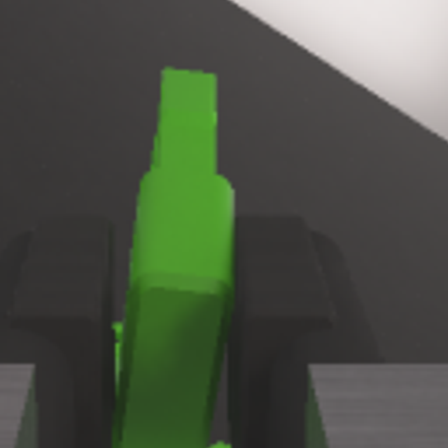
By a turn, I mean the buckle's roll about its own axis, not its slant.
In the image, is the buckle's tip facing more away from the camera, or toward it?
Away
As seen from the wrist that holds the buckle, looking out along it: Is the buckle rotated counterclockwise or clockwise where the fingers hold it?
Clockwise
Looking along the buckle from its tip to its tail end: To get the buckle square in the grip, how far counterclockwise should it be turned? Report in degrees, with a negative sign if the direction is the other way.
-7
